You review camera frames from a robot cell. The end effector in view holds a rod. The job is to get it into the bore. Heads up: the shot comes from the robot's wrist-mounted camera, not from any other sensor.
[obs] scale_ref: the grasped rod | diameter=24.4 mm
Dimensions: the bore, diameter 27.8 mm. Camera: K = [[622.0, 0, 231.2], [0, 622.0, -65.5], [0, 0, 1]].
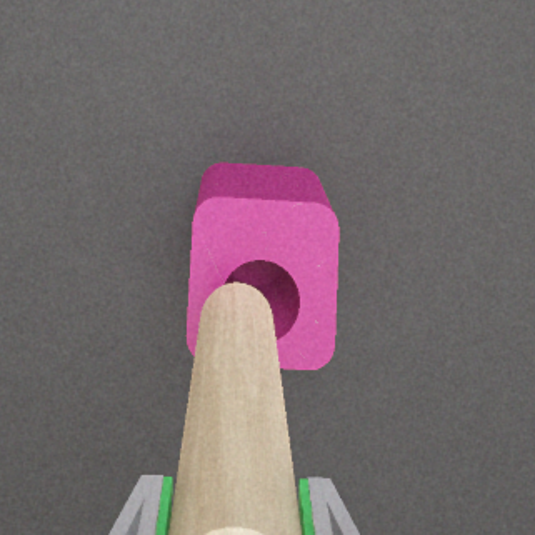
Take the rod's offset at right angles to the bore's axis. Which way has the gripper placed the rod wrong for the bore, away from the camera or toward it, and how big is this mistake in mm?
Away from the camera, 1.9 mm.
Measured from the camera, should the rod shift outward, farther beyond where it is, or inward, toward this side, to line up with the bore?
Inward
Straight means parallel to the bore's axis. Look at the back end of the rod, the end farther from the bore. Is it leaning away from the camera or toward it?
Toward it
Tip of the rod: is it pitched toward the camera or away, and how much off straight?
Away, 5°
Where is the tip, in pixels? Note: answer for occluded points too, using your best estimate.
(236, 320)
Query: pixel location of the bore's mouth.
(260, 301)
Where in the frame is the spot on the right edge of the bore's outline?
(299, 300)
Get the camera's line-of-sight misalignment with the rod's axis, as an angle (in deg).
21°
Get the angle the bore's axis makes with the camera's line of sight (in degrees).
25°
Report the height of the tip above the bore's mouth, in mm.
8.2 mm
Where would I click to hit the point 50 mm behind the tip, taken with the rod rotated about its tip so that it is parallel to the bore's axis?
(236, 420)
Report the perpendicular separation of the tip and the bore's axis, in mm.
8.5 mm
